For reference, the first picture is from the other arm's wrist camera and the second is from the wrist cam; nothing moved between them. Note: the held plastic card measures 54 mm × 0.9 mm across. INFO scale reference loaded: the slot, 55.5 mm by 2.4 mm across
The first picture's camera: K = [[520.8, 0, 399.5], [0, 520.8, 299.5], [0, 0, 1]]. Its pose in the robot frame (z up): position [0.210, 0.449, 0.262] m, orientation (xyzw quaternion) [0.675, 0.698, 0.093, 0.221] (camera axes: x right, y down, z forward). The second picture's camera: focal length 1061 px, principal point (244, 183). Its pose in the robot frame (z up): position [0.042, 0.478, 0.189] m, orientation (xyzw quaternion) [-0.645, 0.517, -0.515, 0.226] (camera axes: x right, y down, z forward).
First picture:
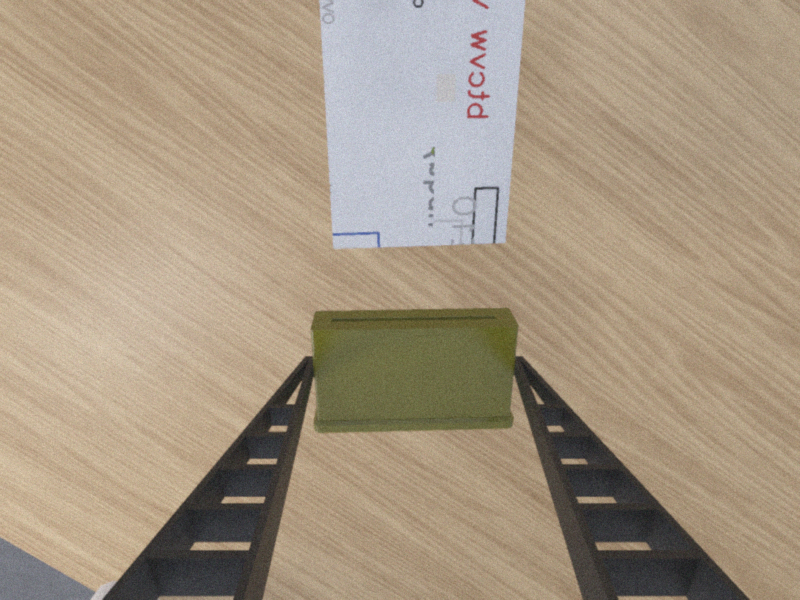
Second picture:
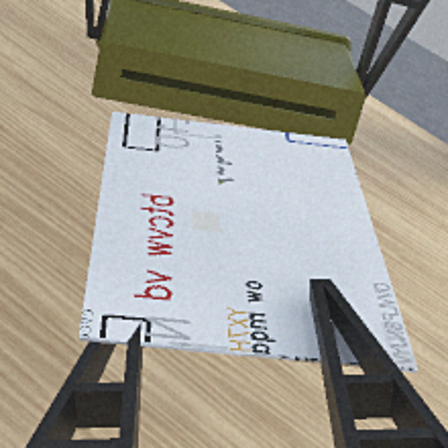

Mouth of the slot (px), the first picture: (414, 318)
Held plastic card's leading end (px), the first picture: (420, 245)
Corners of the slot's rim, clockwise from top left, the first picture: (332, 318), (494, 315), (496, 318), (331, 321)
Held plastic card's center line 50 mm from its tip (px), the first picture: (423, 70)
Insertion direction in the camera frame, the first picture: [0.00, 0.92, 0.40]
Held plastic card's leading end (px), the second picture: (230, 127)
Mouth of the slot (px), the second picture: (229, 94)
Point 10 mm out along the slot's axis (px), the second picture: (231, 110)
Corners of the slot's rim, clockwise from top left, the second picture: (122, 69), (336, 111), (333, 119), (120, 78)
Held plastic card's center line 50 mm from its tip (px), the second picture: (240, 238)
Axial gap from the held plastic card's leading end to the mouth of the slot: 26.6 mm
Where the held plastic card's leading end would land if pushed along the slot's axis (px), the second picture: (226, 83)
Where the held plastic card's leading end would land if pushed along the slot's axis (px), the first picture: (419, 322)
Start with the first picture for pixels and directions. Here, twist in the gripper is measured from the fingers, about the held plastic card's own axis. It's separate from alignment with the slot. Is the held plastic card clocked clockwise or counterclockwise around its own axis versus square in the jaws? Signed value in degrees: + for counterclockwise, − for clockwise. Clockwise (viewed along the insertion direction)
-9
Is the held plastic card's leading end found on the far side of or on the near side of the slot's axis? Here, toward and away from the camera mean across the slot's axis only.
Near side
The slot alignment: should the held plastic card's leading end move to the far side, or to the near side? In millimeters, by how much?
Far side, 2.8 mm
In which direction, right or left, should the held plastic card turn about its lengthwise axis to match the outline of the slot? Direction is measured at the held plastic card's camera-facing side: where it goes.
Left
